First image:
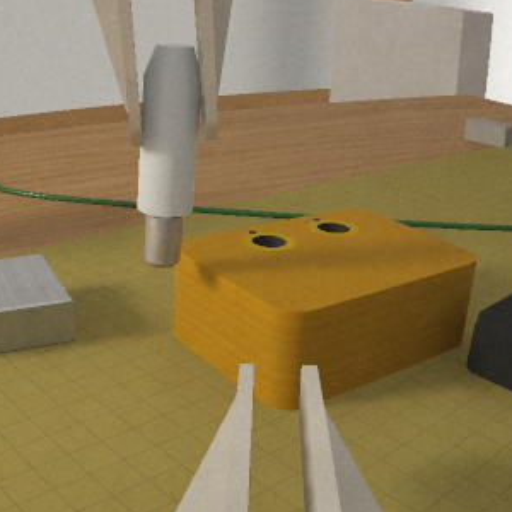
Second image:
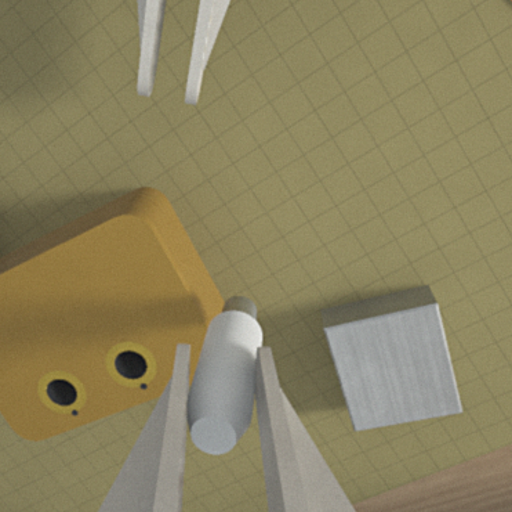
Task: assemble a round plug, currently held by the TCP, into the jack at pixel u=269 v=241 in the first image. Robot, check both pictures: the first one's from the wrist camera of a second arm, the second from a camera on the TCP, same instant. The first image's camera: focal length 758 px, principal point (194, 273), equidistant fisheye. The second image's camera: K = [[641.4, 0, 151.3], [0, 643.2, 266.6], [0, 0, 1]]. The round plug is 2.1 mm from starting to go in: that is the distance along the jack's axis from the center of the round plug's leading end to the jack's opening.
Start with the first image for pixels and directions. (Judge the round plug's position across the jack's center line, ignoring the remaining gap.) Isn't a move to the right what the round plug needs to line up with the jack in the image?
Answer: Yes
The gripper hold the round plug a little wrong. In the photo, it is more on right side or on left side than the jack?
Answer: Left side
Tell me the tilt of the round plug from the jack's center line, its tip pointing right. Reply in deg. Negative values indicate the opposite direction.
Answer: -2.2
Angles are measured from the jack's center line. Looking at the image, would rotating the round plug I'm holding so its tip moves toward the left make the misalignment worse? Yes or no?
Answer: Yes
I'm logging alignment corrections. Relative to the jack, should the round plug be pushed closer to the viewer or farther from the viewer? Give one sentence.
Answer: It should be pushed farther from the viewer.
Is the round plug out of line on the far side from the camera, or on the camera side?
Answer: On the camera side, 24.5 mm.
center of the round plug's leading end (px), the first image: (162, 263)
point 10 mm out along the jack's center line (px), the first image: (271, 206)
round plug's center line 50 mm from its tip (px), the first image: (174, 55)
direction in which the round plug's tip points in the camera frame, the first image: [-0.07, 0.92, 0.38]
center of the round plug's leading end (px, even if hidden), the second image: (240, 309)
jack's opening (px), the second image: (130, 365)
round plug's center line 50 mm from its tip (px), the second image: (214, 427)
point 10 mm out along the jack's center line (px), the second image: (123, 384)
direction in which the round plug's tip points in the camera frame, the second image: [0.22, -0.39, 0.89]
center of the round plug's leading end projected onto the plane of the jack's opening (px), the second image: (240, 305)
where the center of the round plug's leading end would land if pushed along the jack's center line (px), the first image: (162, 271)
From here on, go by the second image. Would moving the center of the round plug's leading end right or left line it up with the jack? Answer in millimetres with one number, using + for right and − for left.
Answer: -24.4
